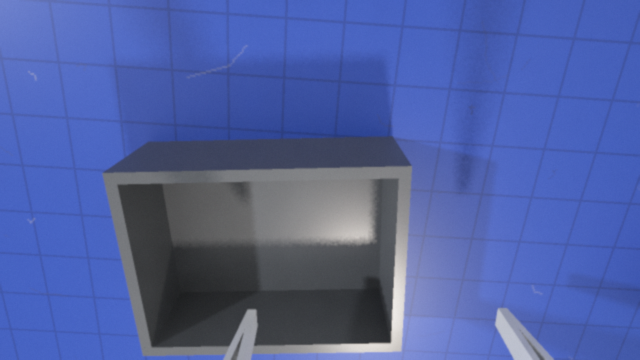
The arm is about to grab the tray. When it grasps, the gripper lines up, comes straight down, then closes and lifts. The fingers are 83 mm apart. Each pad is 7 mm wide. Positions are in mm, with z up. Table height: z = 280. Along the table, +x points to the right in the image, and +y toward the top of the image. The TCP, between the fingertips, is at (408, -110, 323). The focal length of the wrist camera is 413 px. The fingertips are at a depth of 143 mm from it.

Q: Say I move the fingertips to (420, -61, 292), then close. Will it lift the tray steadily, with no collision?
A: No

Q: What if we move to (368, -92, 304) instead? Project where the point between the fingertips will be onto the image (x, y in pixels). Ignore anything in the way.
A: (263, 241)

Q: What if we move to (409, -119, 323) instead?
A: (375, 336)
